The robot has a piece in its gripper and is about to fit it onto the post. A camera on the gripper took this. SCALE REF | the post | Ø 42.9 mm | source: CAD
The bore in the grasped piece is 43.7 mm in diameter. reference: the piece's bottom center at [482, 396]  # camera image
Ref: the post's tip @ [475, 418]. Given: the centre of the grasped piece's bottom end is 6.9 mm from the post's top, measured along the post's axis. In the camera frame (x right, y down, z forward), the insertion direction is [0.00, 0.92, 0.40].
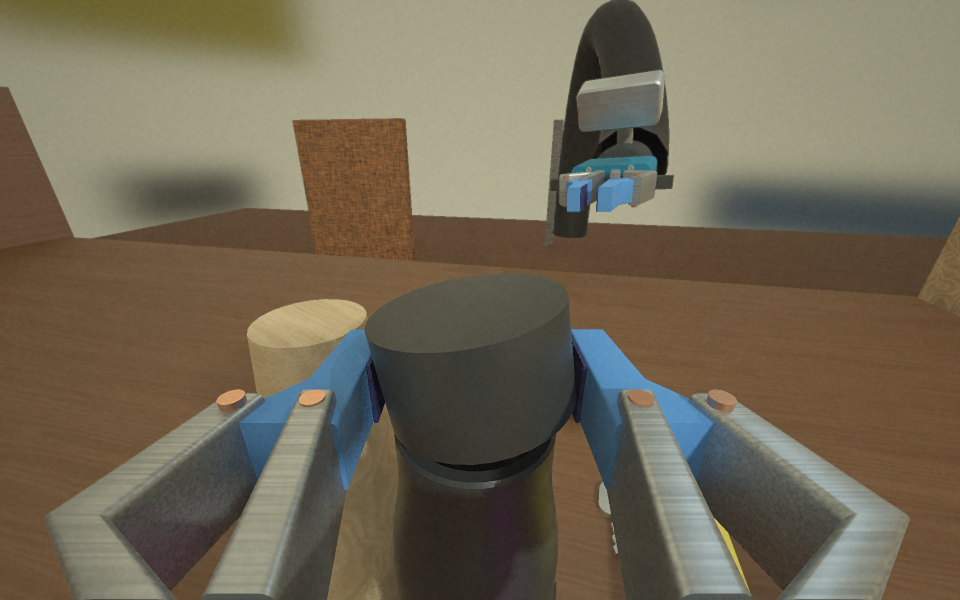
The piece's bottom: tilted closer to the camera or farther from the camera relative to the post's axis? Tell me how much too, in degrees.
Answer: closer, 3 deg
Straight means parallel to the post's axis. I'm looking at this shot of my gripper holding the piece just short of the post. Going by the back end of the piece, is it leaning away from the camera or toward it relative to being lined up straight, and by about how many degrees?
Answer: Away from the camera, 3°
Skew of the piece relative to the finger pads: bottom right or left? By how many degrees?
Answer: right, 9 deg
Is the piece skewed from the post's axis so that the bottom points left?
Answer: no
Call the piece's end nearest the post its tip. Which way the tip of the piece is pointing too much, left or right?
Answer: It points too much to the right.
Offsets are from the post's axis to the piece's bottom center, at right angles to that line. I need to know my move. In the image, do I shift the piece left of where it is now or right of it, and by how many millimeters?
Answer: Left of it, 2 mm
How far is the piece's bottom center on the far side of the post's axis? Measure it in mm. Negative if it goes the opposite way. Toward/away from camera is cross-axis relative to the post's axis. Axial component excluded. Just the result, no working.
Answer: 1
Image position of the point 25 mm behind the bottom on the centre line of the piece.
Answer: [466, 308]
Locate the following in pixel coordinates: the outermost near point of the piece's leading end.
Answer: [482, 464]
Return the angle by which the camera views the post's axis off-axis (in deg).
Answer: 49 deg
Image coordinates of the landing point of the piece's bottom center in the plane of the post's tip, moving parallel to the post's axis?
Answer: [482, 416]
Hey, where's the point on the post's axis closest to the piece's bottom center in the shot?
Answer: [475, 397]
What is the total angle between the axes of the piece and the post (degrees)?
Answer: 10 deg
